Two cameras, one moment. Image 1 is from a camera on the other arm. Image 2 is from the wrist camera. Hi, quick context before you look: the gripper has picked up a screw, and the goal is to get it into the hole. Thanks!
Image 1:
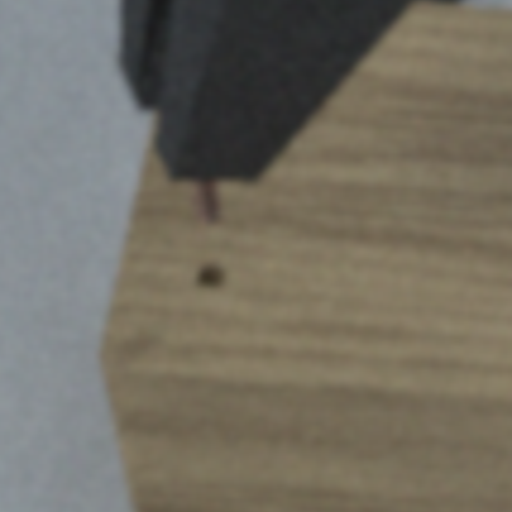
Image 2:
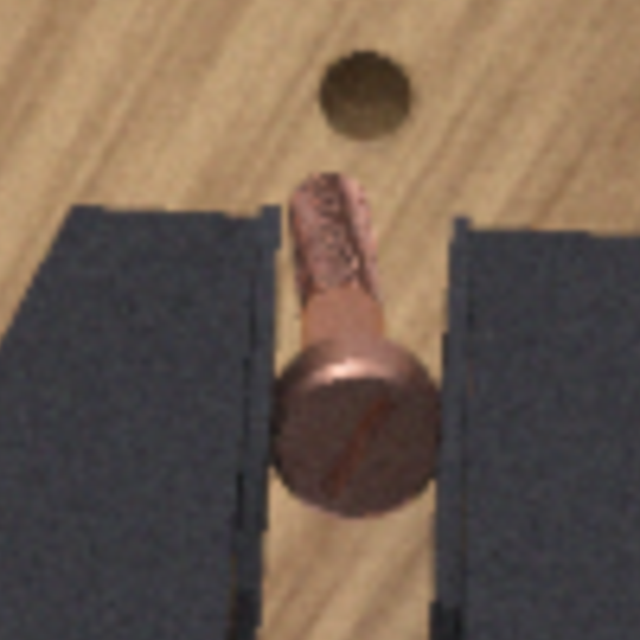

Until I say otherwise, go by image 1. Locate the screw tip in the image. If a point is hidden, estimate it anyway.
[209, 217]

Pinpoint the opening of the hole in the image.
[211, 274]

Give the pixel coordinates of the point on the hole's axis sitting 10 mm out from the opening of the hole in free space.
[202, 217]

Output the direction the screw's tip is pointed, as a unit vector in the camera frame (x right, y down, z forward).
[-0.02, 0.62, 0.78]

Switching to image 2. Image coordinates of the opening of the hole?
[364, 99]

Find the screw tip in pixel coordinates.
[328, 208]

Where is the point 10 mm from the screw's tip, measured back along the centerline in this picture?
[342, 324]

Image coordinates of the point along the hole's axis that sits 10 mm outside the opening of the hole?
[360, 186]

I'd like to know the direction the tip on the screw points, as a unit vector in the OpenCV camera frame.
[-0.06, -0.52, 0.85]

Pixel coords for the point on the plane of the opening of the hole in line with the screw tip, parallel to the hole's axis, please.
[335, 112]

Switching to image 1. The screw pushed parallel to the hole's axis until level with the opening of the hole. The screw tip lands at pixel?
[218, 279]

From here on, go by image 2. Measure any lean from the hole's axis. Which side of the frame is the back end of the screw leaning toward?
Right

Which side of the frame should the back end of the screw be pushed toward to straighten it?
Left

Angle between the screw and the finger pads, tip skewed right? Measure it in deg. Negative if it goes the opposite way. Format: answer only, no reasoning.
-4.3

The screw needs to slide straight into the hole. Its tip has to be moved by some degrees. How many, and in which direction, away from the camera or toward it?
3.2 degrees, away from the camera.

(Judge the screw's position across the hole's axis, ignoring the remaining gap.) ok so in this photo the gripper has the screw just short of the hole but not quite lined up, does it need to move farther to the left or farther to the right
farther to the right

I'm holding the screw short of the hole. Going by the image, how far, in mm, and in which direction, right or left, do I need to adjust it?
1.1 mm, right
